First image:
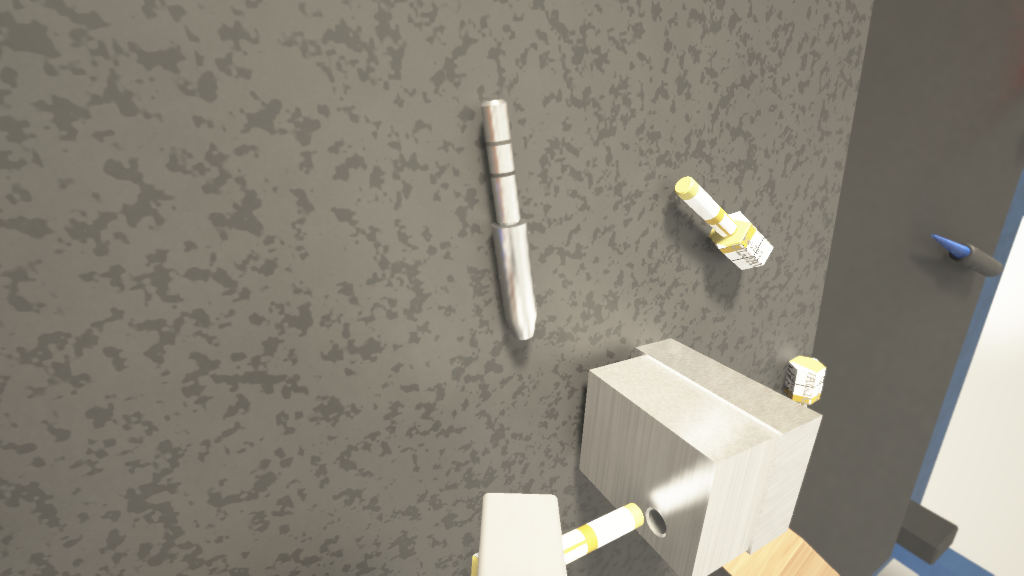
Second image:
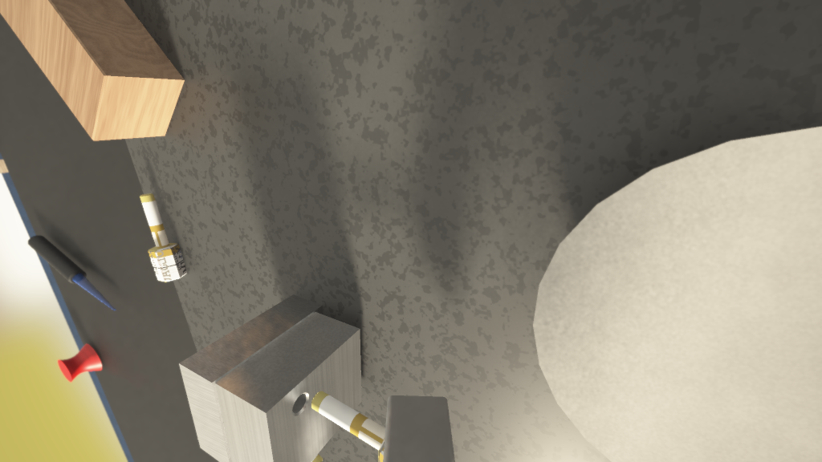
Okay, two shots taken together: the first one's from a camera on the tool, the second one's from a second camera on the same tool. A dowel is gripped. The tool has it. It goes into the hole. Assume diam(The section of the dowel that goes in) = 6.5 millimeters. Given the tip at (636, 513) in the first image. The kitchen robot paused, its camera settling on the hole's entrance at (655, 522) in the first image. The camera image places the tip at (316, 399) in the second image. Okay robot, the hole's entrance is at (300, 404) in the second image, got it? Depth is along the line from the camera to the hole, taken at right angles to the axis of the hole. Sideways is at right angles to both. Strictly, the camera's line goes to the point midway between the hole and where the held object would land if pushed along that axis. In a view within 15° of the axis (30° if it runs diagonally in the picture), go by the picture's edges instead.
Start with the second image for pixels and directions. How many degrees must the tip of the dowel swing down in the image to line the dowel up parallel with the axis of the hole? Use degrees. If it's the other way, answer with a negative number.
3
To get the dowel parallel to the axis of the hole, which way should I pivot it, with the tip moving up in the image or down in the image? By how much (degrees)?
Down, 3°
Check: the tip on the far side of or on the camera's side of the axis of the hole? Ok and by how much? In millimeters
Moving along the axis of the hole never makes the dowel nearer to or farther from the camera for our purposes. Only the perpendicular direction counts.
Far side, 2.9 mm
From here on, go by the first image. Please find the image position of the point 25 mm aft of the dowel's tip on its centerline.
(569, 547)
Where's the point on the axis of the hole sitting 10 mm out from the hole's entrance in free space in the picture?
(629, 535)
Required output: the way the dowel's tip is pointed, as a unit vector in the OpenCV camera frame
[0.86, -0.10, 0.50]
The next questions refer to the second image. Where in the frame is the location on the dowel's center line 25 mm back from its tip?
(372, 433)
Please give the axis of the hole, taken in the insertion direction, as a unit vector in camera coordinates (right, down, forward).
[-0.88, -0.19, 0.43]
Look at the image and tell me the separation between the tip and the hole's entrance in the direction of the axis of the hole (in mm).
3.1 mm
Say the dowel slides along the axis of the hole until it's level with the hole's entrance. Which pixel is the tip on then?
(310, 395)
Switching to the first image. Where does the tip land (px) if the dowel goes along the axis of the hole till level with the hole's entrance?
(644, 510)
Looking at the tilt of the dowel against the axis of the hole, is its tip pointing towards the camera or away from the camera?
Away
